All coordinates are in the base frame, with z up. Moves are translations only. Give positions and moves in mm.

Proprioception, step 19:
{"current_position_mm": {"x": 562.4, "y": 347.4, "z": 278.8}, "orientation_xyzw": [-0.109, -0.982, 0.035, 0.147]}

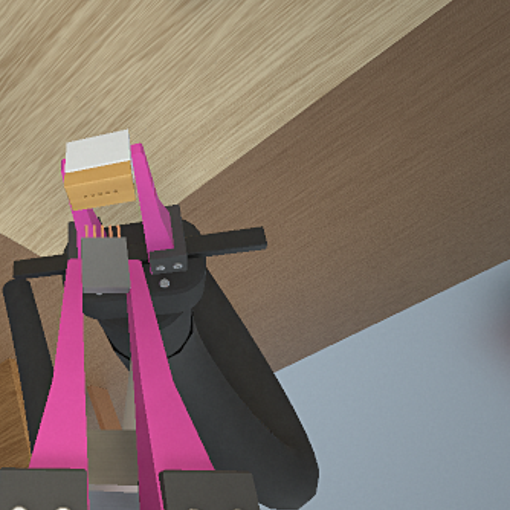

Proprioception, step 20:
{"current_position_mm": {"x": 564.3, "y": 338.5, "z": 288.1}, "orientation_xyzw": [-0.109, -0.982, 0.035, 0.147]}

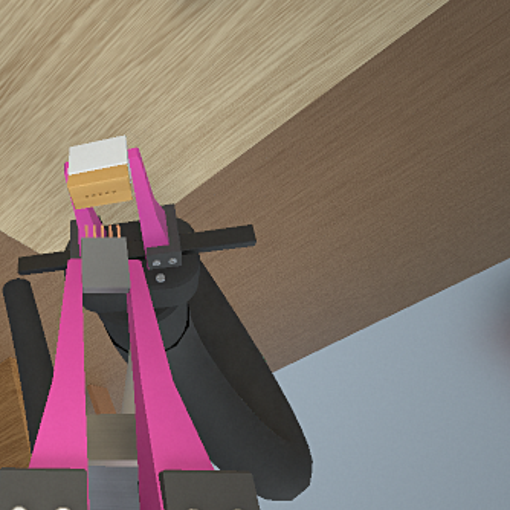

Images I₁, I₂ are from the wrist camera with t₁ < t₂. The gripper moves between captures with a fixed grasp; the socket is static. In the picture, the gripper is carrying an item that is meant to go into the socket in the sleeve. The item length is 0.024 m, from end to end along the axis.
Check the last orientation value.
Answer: [-0.109, -0.982, 0.035, 0.147]
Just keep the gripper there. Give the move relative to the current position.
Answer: {"x": 0.0, "y": 0.0, "z": 0.0}
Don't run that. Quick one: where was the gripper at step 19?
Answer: {"x": 562.4, "y": 347.4, "z": 278.8}
